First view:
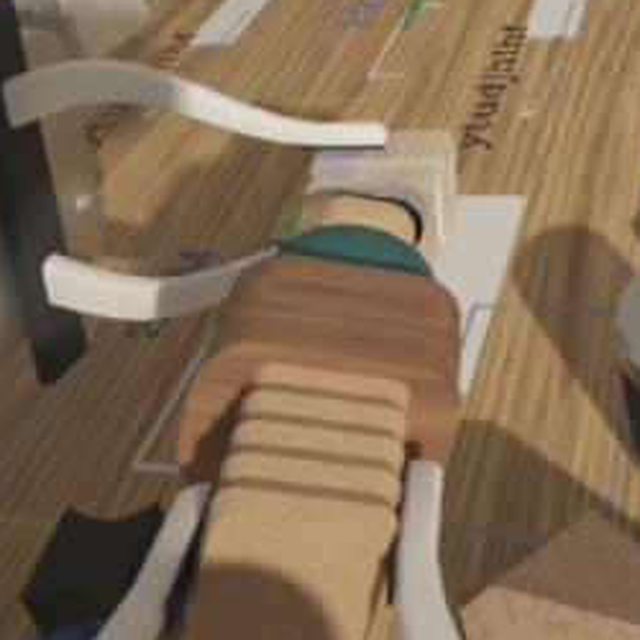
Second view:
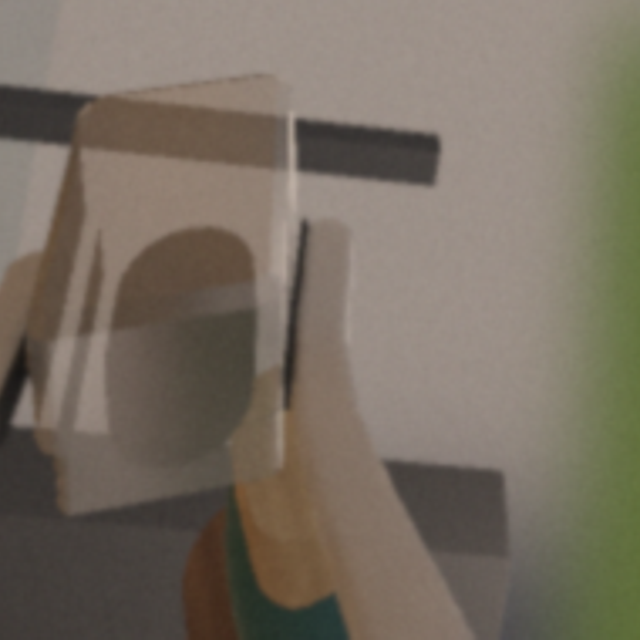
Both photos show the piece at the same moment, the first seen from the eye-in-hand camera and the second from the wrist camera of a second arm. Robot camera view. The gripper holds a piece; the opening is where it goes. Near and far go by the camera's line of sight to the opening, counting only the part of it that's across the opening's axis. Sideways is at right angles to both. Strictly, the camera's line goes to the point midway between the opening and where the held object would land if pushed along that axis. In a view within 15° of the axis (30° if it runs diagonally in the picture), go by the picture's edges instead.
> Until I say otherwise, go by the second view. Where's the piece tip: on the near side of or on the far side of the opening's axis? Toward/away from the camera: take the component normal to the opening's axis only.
Far side

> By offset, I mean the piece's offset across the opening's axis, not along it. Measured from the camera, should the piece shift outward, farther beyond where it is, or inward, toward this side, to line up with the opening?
Inward

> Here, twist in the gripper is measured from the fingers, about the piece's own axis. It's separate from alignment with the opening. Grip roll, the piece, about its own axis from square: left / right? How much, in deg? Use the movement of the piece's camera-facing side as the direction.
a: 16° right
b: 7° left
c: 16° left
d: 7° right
a

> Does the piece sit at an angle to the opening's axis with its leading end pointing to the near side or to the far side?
Near side

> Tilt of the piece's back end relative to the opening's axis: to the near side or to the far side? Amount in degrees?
Far side, 6°

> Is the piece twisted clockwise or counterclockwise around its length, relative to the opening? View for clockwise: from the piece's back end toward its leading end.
Clockwise

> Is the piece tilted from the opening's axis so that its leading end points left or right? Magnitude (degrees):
Left, 2°

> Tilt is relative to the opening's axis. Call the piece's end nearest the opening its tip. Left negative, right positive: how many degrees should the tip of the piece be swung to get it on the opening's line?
2°
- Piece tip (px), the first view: (363, 226)
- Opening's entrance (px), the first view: (372, 227)
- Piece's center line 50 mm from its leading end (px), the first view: (327, 401)
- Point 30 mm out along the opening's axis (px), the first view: (340, 315)
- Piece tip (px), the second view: (295, 446)
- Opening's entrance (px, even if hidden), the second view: (186, 362)
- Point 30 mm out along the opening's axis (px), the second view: (201, 578)
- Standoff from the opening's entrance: 16.9 mm
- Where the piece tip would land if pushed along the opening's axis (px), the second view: (288, 325)
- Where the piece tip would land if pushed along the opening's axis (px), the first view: (380, 183)

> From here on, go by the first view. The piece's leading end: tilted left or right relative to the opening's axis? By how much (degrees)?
Left, 5°

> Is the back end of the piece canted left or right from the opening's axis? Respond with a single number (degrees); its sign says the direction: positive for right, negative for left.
5
